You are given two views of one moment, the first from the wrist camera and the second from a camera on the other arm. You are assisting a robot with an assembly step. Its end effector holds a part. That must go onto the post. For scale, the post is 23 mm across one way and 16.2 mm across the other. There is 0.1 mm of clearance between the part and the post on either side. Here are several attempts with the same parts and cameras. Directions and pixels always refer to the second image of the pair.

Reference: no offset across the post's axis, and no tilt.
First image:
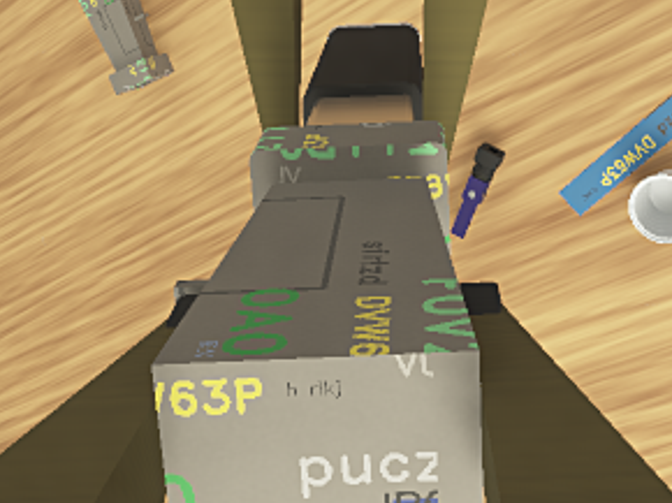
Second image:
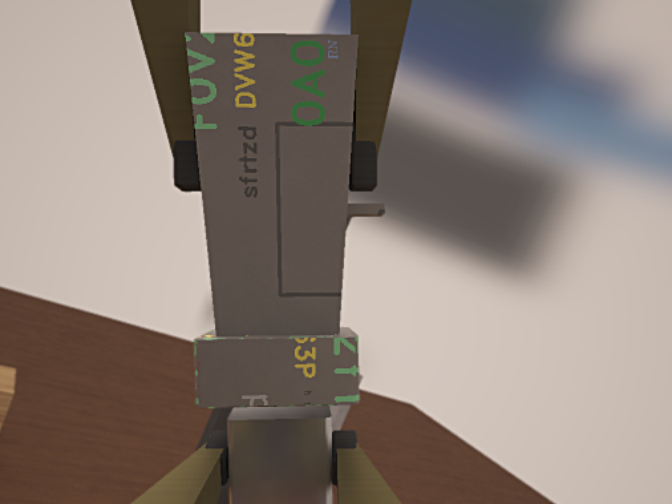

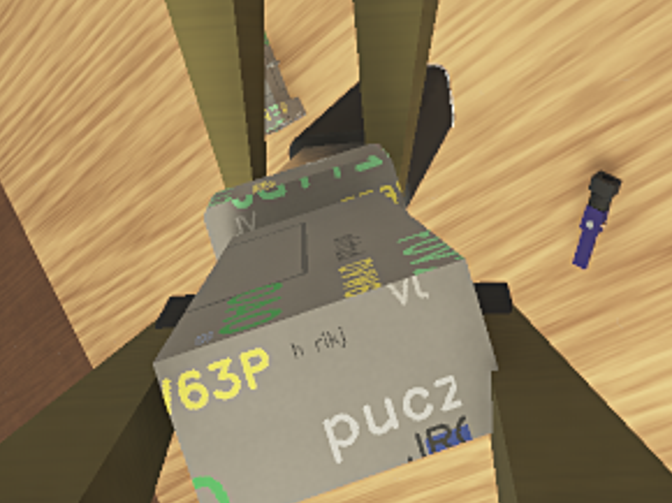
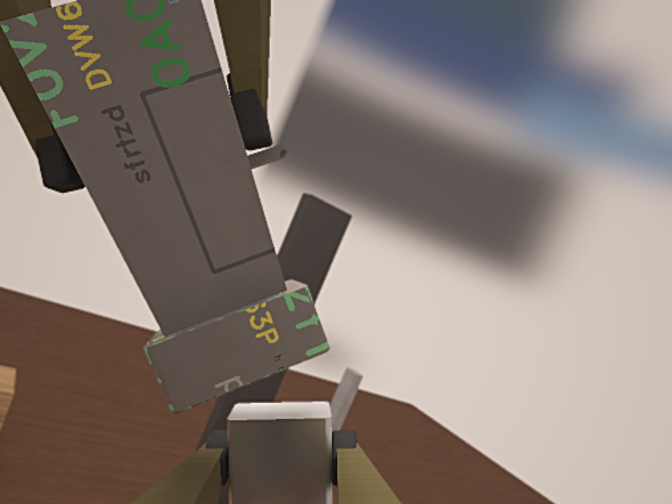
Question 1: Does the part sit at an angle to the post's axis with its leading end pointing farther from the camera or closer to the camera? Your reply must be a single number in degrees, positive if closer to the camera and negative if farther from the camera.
-5
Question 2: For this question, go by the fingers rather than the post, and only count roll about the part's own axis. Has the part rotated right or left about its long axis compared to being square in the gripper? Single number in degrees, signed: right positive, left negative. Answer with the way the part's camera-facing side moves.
14
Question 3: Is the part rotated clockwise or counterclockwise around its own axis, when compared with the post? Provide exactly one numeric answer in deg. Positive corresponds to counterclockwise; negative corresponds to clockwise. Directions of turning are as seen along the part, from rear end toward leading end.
8
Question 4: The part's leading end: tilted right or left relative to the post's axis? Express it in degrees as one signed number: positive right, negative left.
20
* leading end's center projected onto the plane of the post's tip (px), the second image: (251, 414)
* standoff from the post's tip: 10.6 mm
